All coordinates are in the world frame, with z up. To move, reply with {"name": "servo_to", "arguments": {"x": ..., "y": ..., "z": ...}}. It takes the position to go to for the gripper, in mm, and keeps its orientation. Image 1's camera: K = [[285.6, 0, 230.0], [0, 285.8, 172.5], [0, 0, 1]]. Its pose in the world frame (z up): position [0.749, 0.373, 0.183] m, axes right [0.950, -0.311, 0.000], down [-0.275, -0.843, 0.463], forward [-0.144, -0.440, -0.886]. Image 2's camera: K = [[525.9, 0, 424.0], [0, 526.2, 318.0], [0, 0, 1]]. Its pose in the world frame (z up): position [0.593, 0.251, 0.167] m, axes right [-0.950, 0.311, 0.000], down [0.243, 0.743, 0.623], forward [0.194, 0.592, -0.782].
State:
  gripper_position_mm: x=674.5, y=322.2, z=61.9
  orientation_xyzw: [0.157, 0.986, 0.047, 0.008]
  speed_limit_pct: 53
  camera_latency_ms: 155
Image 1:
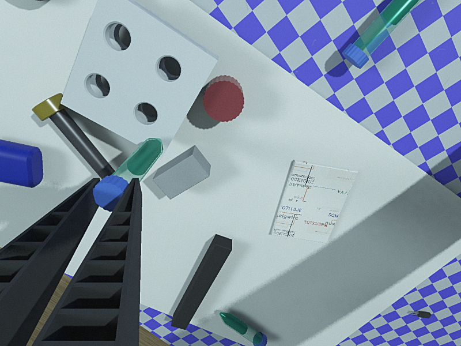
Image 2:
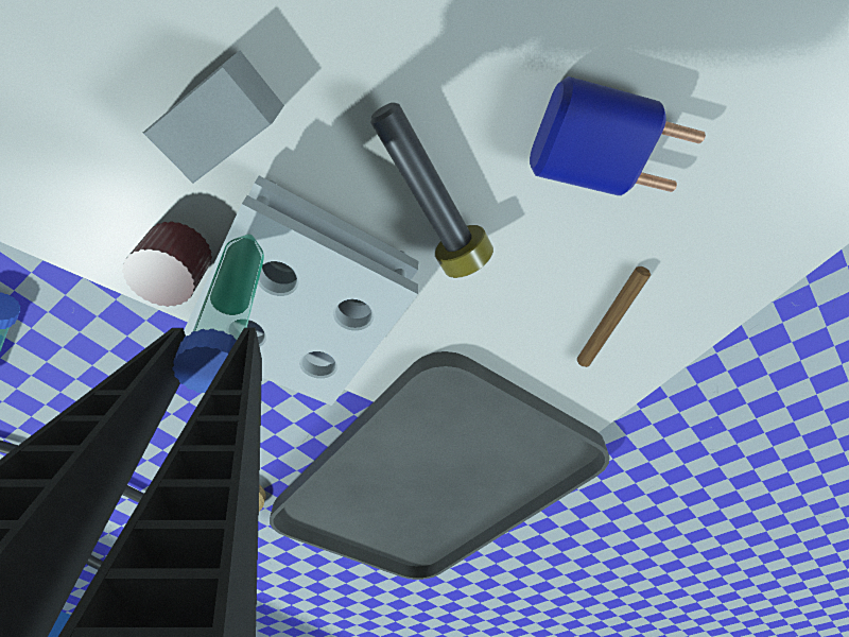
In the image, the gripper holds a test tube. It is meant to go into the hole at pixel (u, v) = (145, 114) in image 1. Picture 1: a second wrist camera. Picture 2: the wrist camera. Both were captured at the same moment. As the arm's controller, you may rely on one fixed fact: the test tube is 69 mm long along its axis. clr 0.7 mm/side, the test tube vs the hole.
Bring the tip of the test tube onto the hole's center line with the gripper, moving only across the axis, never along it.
{"name": "servo_to", "arguments": {"x": 673.7, "y": 341.1, "z": 61.9}}
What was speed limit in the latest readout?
53%
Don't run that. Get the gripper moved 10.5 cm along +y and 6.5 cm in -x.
{"name": "servo_to", "arguments": {"x": 609.5, "y": 427.2, "z": 61.9}}
